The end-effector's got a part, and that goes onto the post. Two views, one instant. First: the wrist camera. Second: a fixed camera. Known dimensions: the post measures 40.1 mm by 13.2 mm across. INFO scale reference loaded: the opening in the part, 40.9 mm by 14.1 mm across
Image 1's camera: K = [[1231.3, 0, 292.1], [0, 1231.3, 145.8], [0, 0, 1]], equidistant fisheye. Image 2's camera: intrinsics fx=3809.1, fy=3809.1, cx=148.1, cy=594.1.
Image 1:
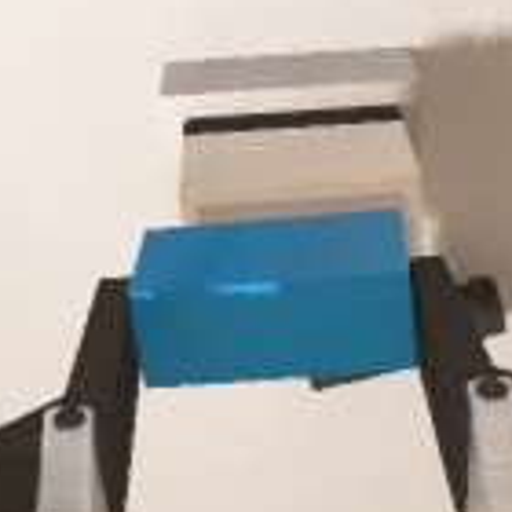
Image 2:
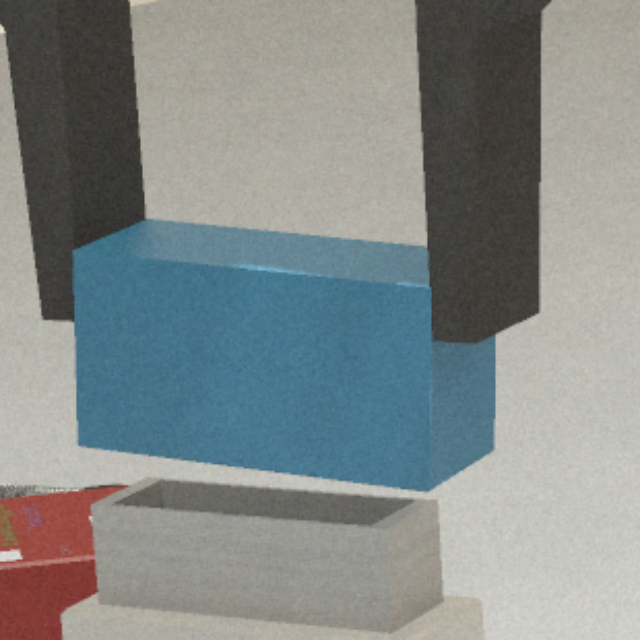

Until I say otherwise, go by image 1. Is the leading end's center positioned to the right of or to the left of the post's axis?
left
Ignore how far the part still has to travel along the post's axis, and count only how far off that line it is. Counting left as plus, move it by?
-5.4 mm
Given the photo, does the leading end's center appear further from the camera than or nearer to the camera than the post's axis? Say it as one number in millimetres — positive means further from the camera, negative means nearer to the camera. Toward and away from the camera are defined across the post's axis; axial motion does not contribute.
-3.7
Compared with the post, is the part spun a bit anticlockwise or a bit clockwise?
anticlockwise
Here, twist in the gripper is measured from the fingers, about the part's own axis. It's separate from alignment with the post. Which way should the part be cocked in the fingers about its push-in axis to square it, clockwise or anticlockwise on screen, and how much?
clockwise, 3°
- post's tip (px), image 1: (307, 259)
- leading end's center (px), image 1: (277, 264)
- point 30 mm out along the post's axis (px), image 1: (317, 343)
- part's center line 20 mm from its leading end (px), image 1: (274, 321)
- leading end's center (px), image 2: (284, 449)
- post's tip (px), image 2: (262, 502)
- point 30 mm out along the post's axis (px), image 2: (245, 254)
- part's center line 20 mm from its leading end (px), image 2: (283, 282)
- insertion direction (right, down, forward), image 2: [0.07, 0.96, 0.28]
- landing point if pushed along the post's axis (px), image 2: (289, 513)
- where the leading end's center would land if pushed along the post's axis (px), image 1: (275, 244)
